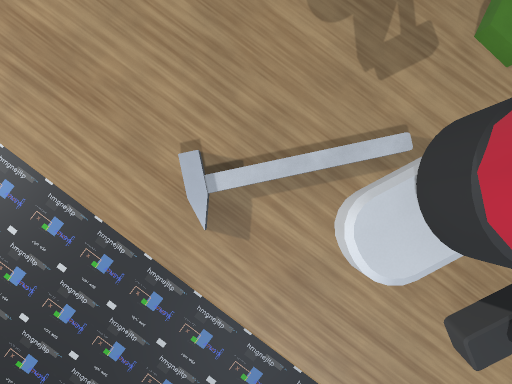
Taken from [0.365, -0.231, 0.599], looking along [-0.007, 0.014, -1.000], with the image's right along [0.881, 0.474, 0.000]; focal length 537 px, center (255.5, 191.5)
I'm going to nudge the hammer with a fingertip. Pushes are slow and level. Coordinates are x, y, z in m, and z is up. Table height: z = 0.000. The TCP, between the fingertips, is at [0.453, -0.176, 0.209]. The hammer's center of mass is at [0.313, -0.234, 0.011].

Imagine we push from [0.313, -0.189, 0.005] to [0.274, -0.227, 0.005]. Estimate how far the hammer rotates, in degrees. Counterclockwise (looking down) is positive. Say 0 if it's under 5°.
25
